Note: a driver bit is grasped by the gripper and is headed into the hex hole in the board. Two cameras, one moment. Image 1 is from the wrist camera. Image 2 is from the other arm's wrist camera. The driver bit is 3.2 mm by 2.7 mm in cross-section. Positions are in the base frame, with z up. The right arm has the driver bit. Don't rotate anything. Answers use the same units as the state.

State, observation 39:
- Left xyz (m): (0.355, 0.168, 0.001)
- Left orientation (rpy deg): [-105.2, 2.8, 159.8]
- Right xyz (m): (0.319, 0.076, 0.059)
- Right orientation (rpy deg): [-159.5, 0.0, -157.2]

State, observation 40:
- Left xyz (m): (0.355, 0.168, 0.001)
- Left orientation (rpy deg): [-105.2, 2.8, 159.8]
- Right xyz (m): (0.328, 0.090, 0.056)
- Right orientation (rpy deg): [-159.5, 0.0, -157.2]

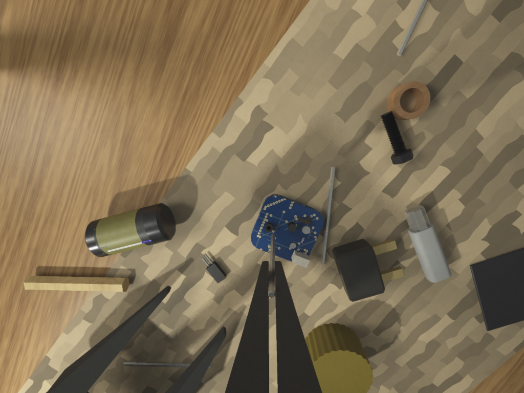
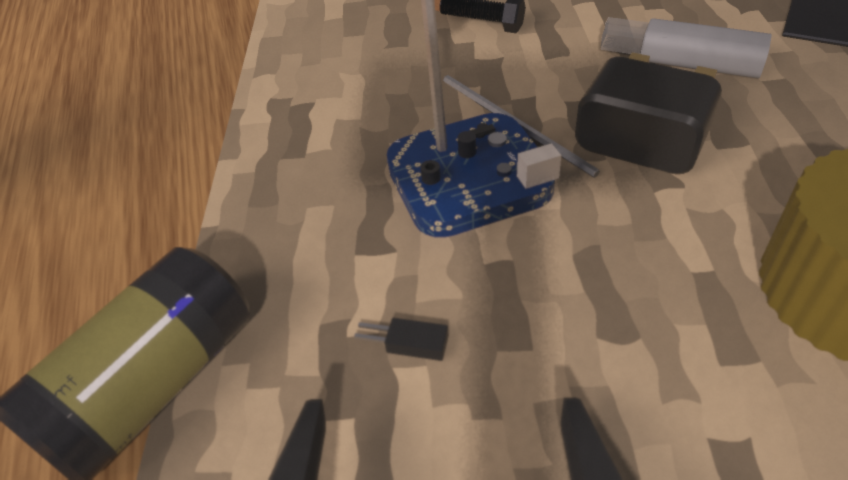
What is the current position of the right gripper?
(0.328, 0.090, 0.056)

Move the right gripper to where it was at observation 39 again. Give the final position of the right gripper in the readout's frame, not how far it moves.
(0.319, 0.076, 0.059)

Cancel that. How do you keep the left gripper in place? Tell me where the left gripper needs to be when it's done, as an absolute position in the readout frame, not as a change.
(0.355, 0.168, 0.001)
